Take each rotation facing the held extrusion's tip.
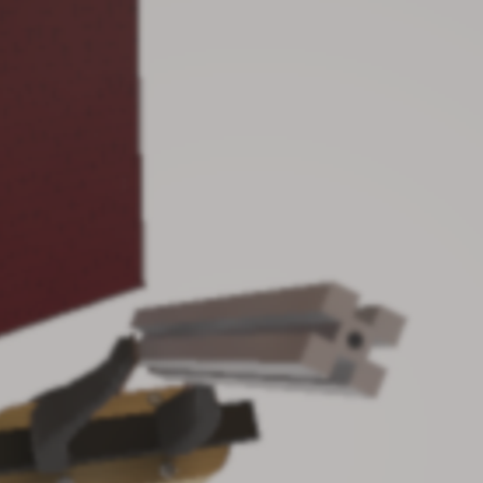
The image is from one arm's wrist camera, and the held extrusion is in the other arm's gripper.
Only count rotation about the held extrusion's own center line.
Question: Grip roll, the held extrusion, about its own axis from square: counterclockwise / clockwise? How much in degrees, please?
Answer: 29° clockwise
